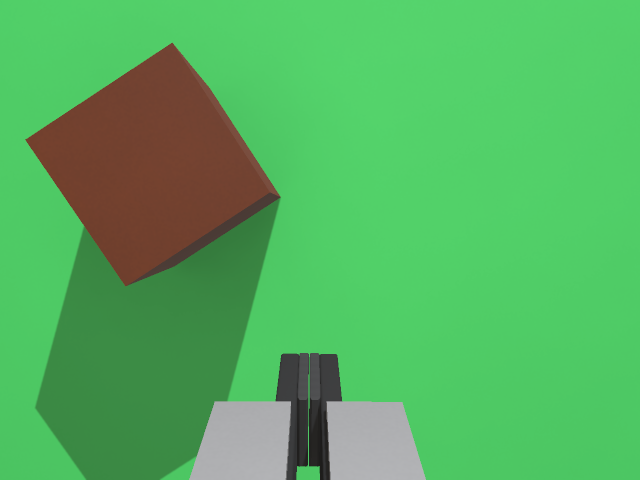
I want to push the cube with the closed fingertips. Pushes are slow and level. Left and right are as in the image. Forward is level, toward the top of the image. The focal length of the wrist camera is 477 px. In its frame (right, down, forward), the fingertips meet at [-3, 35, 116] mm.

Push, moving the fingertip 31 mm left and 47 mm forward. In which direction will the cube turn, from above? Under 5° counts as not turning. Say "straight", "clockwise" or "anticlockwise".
straight

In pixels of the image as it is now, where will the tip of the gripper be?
[175, 189]

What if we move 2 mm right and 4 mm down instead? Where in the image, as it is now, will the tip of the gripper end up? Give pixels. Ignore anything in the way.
[315, 378]
